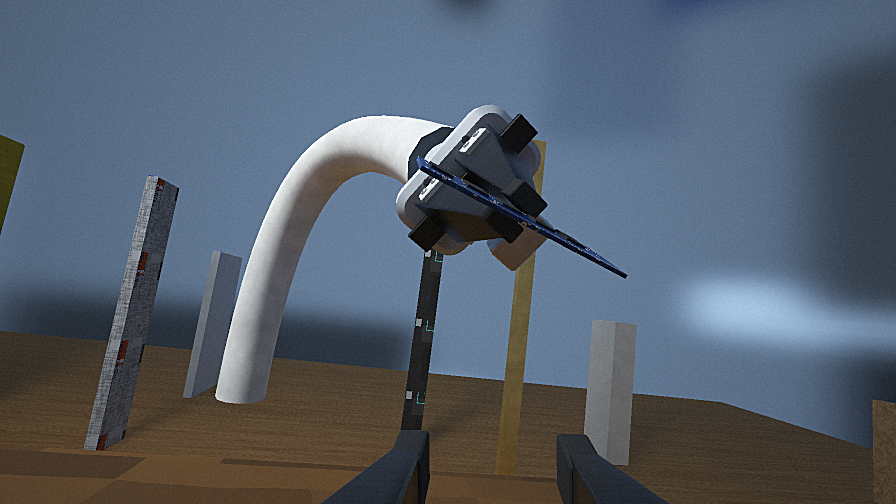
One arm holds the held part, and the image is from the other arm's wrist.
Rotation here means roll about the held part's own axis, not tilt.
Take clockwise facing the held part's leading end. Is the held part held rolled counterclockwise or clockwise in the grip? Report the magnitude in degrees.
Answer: 15° counterclockwise
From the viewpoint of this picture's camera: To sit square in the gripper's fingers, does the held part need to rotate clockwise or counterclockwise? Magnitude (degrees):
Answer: 15° clockwise
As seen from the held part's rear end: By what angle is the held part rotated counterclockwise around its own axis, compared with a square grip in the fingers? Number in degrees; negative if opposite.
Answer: -15
